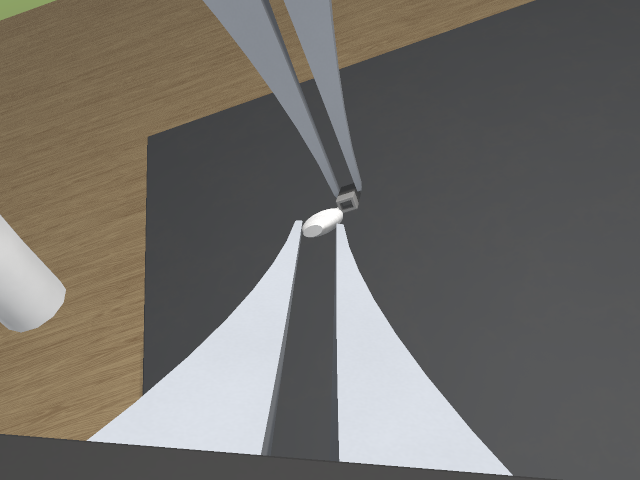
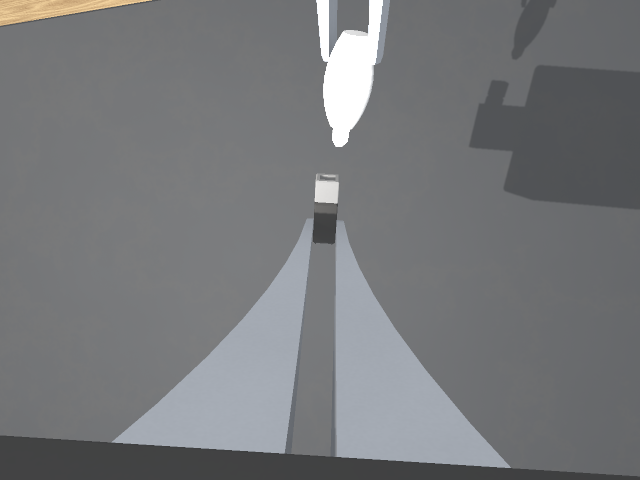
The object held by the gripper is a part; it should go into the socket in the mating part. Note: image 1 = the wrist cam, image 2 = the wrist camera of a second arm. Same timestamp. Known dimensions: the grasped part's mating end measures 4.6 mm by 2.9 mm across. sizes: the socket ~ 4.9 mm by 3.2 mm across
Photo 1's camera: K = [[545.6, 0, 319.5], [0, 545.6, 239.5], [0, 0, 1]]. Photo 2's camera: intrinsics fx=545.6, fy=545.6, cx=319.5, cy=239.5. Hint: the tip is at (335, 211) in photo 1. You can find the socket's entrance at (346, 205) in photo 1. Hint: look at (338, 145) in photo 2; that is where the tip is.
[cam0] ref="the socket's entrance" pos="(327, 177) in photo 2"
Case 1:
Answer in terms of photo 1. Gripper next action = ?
Swing the part's back end 8° to the right and 4° away from the viewer, pivoting on its tip. Shift the part 0.0033 m to the right. Then slide it straight in.

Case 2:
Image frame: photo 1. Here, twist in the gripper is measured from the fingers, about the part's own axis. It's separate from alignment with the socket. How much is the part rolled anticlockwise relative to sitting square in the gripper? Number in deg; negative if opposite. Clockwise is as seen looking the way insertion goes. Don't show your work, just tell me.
25

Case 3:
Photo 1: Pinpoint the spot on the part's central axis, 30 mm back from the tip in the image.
(315, 228)

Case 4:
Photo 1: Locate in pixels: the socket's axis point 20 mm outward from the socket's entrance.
(341, 220)

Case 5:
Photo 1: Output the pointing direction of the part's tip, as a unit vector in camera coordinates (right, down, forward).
[0.24, -0.23, 0.94]

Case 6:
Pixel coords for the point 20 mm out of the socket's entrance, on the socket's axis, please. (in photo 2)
(331, 116)

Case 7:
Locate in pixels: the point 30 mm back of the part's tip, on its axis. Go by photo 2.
(353, 48)

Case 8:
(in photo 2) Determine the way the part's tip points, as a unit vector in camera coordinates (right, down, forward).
[-0.11, 0.74, 0.67]

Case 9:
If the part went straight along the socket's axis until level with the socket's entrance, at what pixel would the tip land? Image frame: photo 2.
(336, 180)

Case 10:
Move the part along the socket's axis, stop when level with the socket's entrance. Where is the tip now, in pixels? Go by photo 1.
(338, 202)

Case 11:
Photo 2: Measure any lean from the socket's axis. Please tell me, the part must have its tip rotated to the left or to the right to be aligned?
To the right.

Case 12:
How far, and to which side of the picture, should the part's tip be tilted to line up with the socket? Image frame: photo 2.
4° to the right
